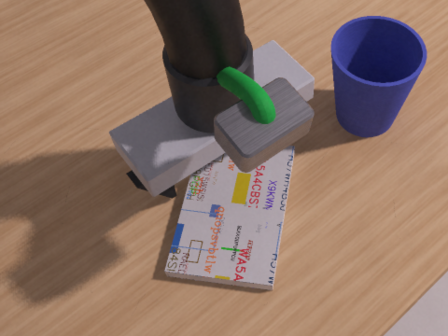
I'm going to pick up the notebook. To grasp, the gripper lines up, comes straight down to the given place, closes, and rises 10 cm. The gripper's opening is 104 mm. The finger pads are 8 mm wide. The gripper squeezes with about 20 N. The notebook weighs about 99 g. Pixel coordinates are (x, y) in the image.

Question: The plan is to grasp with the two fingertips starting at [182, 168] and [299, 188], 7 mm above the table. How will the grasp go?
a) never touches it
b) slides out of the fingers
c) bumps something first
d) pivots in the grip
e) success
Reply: e
